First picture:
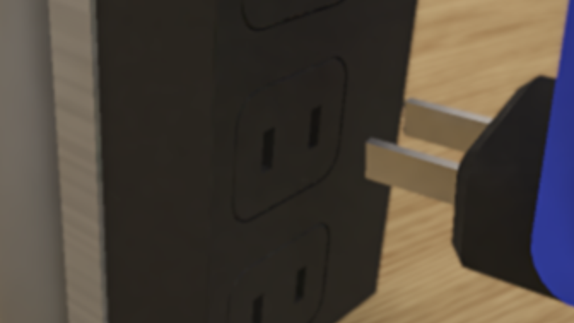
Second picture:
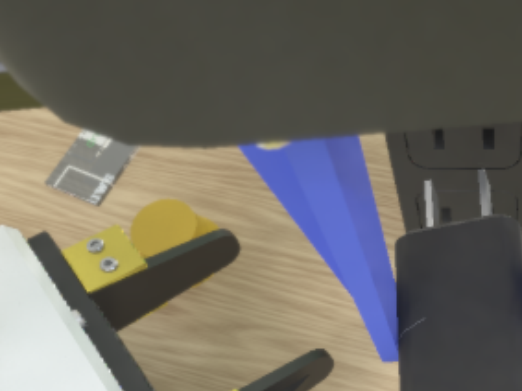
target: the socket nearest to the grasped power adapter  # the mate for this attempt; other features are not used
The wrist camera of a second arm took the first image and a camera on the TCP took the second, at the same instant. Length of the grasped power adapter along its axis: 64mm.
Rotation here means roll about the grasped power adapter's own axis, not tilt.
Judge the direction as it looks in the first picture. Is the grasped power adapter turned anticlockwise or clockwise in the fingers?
anticlockwise
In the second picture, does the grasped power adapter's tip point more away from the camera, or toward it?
away
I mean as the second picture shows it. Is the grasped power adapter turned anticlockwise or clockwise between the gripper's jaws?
anticlockwise
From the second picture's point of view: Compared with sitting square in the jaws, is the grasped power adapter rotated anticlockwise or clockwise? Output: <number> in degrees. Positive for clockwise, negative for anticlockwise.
-11
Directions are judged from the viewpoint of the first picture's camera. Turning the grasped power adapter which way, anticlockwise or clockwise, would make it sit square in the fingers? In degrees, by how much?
11° clockwise
